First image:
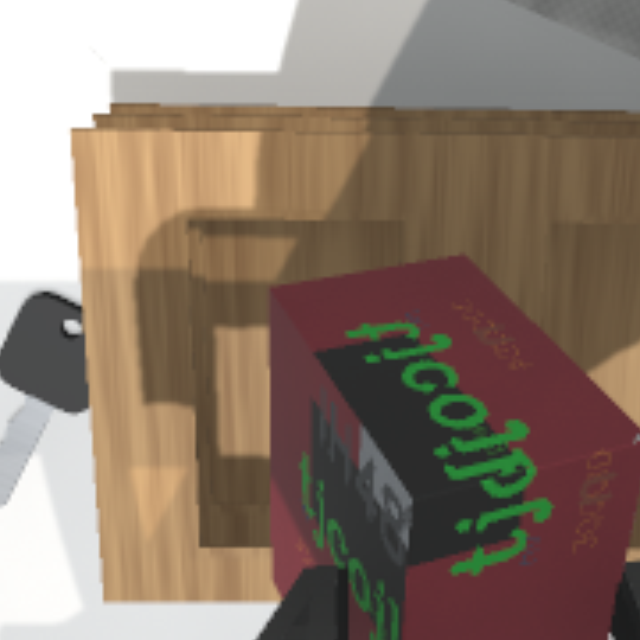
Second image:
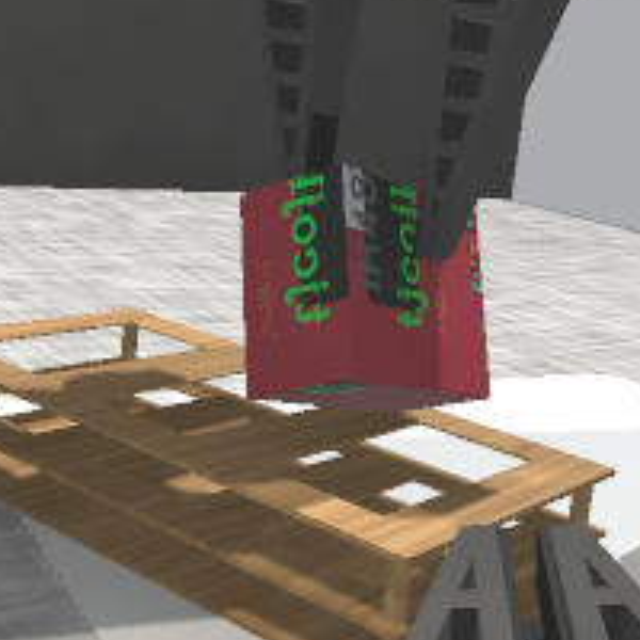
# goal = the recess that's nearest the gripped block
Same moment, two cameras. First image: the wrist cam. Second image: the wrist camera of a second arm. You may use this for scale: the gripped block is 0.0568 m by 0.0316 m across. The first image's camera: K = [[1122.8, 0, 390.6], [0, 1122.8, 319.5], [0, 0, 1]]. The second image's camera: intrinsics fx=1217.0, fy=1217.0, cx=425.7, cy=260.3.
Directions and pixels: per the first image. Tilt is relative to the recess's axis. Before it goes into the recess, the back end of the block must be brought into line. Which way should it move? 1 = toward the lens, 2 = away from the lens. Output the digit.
1
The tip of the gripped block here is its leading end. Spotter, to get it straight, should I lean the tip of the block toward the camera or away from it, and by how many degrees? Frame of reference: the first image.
Away from the camera, 12.1°
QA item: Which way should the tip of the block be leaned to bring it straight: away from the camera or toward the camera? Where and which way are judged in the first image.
The tip should be leaned 12.1° away from the camera.
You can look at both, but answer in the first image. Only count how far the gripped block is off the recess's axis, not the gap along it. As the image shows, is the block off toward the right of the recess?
Yes
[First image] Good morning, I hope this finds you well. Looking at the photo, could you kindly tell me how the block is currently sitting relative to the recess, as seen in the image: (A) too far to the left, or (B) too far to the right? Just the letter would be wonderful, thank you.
B
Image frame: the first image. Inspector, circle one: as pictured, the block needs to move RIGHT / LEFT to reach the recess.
Left
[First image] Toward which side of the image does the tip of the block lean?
Left
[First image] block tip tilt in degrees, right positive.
-23.1
